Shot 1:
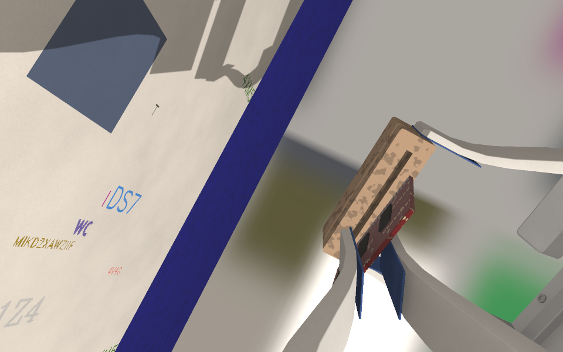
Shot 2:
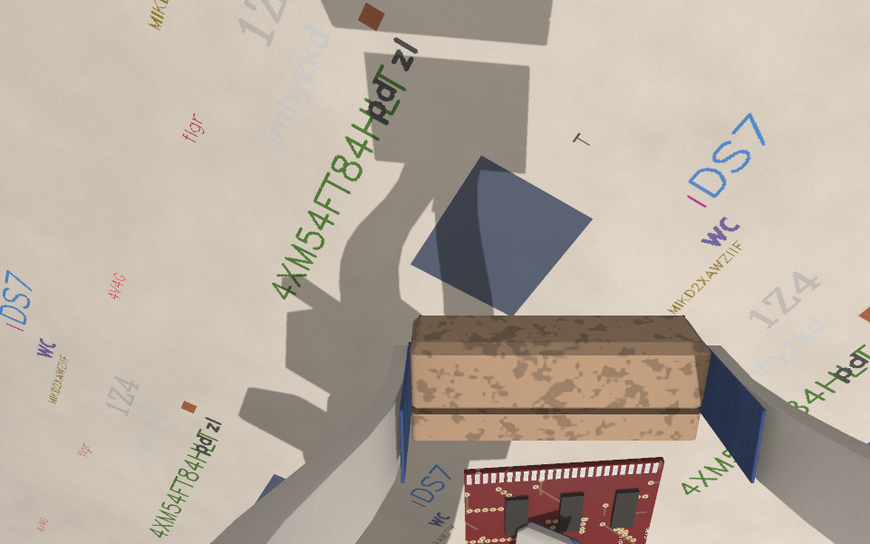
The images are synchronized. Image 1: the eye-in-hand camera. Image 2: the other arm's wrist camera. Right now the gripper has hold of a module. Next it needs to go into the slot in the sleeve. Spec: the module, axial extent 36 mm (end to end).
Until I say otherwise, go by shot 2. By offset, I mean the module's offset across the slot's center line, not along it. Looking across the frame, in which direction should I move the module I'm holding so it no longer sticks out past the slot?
To the left.
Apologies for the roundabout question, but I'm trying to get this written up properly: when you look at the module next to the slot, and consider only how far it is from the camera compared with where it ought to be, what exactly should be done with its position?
Move it closer to the camera
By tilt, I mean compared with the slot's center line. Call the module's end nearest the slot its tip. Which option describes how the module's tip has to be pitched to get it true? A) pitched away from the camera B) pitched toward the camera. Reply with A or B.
A
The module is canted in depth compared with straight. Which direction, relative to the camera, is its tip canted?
Toward the camera
